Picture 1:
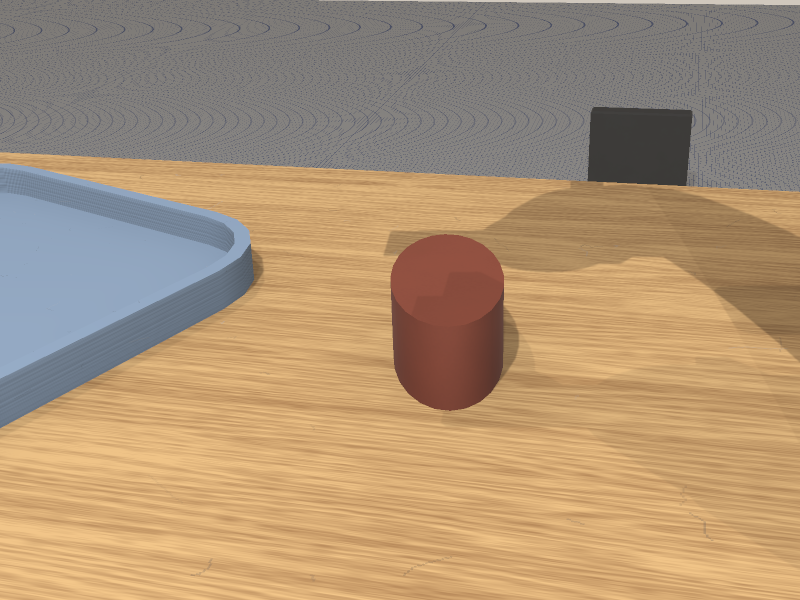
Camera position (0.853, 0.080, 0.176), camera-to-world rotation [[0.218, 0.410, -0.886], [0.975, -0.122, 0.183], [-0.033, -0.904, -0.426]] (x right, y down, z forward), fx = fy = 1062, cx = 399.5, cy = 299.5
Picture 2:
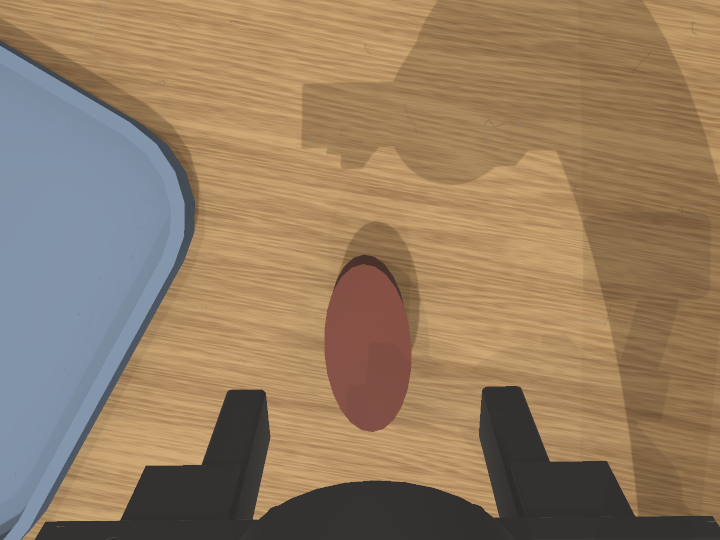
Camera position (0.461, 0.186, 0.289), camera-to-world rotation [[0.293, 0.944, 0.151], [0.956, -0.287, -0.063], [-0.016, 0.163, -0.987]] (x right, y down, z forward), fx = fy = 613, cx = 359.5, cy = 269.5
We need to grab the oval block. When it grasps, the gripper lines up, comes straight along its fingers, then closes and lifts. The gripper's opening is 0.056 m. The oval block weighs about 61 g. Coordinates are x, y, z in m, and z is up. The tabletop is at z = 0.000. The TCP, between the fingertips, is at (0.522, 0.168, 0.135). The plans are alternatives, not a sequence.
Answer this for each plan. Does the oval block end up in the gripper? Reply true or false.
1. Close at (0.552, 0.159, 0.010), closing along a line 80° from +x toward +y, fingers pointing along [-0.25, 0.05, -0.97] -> true
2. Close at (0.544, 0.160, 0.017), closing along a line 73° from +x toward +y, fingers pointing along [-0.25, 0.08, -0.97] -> true
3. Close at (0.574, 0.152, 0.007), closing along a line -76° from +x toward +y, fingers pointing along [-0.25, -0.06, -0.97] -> false
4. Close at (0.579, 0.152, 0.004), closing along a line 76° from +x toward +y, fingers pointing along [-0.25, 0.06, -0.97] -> false
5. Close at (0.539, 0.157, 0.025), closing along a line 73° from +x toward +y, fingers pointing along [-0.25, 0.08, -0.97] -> true
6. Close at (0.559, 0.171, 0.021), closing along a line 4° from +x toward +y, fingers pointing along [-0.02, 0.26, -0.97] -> false
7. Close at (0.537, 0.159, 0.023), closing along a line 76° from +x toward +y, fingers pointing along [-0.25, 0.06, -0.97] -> true
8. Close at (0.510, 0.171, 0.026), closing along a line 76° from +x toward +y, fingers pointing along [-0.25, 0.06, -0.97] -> true
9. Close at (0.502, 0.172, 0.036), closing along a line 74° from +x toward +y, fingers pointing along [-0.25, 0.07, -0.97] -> false
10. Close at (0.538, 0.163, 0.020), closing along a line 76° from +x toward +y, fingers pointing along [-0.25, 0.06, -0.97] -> true
